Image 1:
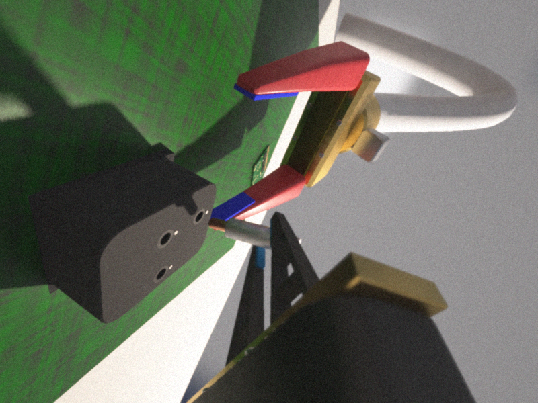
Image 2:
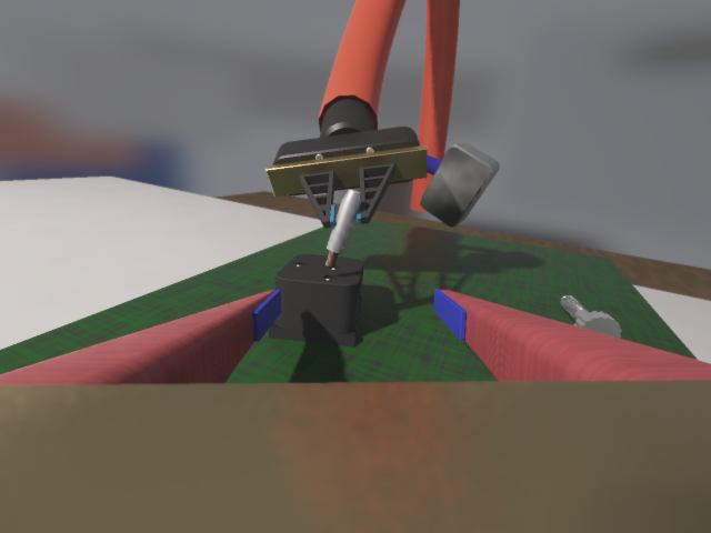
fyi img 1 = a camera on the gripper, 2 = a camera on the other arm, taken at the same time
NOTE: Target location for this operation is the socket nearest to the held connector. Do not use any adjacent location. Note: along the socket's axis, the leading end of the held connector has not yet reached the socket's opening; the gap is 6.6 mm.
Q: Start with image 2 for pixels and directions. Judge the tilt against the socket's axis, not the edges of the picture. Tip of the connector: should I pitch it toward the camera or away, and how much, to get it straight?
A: Toward, 5°

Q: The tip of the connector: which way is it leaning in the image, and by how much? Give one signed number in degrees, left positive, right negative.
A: 14°

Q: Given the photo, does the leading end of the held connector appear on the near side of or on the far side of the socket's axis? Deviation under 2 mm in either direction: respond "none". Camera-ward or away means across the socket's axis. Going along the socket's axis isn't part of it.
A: none
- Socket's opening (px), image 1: (199, 216)
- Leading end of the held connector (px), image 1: (210, 222)
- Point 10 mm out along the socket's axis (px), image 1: (215, 225)
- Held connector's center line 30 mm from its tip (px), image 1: (265, 236)
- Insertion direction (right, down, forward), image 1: [-0.86, -0.46, 0.22]
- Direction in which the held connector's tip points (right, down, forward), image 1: [-0.93, -0.21, 0.29]
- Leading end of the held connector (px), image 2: (329, 266)
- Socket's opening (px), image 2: (329, 276)
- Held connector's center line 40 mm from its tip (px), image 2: (351, 202)
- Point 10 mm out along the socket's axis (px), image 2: (330, 260)
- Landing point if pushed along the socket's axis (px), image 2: (328, 277)
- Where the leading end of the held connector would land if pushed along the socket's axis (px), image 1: (200, 216)

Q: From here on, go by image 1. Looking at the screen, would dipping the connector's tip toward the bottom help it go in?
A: No

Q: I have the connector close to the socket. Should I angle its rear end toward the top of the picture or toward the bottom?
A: Bottom
